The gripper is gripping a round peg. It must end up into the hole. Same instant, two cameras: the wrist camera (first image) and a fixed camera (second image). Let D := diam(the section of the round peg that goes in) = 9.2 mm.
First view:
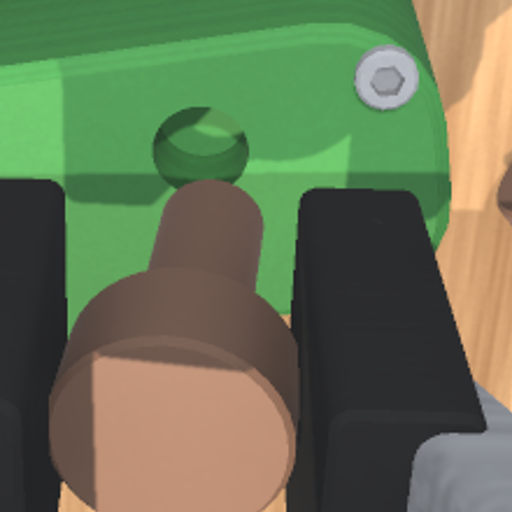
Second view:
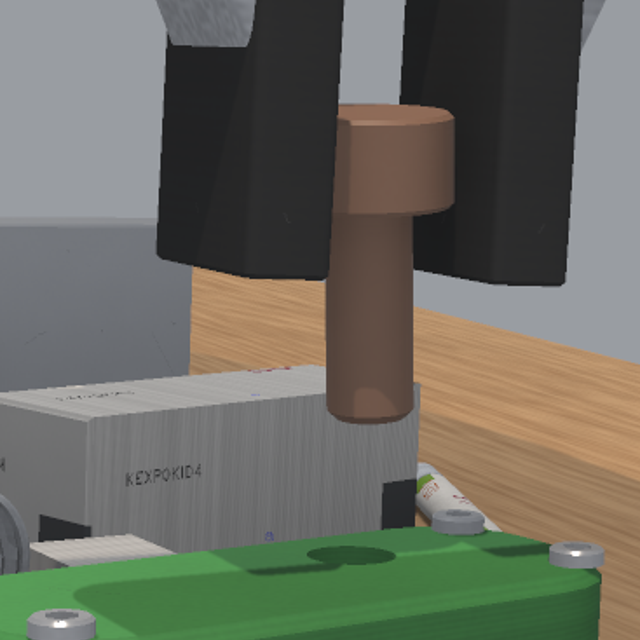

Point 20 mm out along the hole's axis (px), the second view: (358, 369)

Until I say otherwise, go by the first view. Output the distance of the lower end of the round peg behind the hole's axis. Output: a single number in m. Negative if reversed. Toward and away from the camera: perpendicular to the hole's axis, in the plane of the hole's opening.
-0.0002

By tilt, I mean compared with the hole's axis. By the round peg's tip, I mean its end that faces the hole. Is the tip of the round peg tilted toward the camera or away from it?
toward

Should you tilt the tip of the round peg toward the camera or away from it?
away
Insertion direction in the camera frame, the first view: [0.04, -0.52, 0.85]
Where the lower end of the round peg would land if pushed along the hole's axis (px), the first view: (217, 151)
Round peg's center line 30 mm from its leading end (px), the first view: (172, 424)
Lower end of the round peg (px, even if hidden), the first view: (213, 220)
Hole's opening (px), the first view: (200, 151)
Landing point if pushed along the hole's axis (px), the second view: (365, 554)
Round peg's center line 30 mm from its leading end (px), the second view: (367, 135)
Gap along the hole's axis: 0.0148 m
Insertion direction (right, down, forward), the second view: [-0.06, 0.99, 0.12]
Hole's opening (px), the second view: (351, 555)

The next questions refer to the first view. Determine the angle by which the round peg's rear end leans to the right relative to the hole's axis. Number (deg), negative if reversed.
-4.1

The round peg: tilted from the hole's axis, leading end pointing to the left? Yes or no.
No
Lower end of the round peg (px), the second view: (370, 416)
